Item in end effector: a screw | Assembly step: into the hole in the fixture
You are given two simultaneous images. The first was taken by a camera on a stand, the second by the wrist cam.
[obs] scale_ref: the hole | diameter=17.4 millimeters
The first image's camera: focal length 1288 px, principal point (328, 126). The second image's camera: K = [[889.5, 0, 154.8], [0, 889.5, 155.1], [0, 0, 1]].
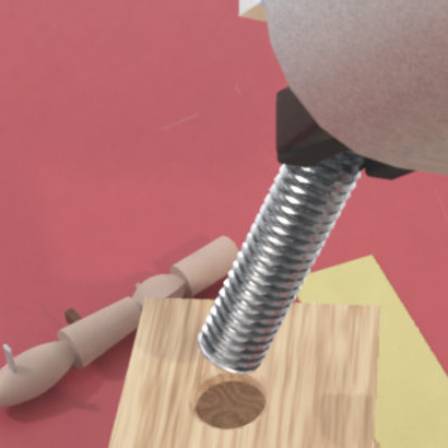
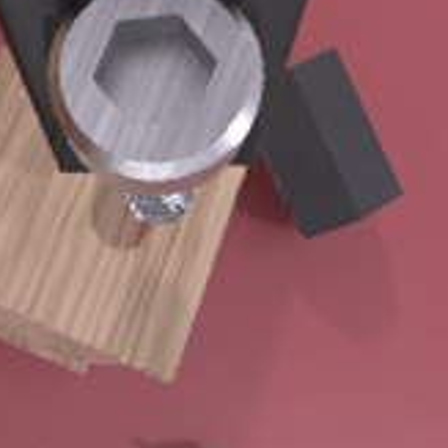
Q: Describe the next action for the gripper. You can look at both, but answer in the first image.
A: Swing the screw's rear end 26 degrees left and 6 degrees toward the camera, pivoting on its tip. Move the screw 1 mm left and 3 mm away from the camera. Then push it straight in.
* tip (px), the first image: (228, 351)
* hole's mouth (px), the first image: (229, 396)
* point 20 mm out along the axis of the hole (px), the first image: (223, 339)
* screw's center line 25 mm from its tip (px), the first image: (270, 269)
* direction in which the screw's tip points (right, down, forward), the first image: [-0.40, 0.80, 0.44]
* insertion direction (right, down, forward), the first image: [0.02, 0.78, 0.62]
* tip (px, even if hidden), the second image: (159, 189)
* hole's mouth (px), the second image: (126, 212)
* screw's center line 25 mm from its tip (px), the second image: (158, 171)
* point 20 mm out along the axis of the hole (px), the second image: (163, 201)
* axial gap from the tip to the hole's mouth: 19 mm
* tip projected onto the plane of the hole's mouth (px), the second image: (124, 201)
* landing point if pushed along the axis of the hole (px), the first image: (234, 404)
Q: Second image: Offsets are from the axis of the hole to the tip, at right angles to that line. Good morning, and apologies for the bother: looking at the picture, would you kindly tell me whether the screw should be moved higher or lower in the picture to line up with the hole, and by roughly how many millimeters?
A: Lower, by 3 mm
